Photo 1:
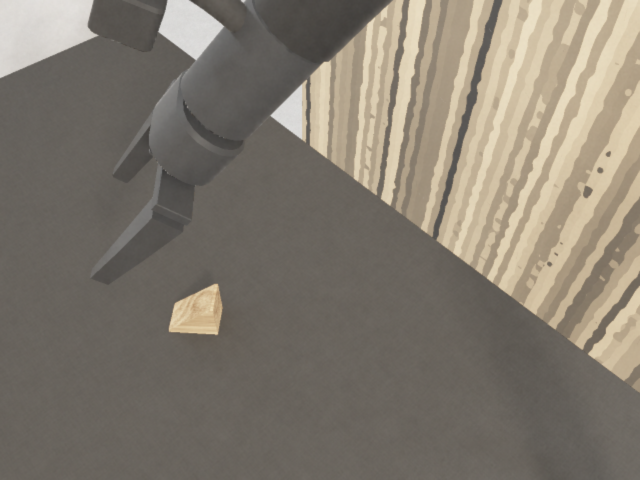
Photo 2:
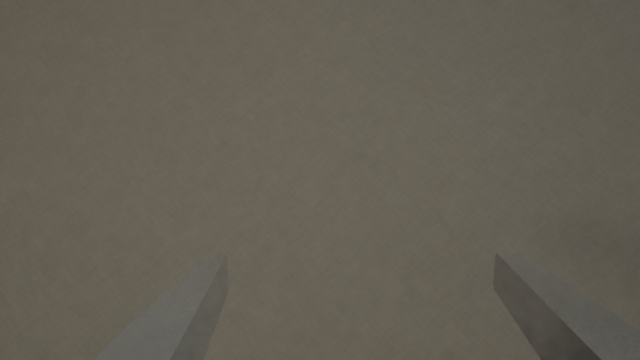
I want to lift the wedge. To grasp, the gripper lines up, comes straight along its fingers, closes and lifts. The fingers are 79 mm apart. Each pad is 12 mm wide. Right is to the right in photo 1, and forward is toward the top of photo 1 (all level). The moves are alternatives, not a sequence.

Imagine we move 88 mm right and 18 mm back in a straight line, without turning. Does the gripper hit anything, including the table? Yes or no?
No

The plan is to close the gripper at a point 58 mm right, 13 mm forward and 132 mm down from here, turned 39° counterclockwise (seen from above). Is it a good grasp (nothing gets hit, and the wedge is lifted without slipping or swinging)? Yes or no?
No

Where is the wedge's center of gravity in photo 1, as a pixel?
(201, 312)

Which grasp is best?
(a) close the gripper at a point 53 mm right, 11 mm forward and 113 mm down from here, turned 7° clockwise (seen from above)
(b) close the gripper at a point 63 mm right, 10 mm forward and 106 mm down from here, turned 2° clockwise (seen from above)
(a)

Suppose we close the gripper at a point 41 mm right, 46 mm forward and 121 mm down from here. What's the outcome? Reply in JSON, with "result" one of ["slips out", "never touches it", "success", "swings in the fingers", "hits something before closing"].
{"result": "hits something before closing"}
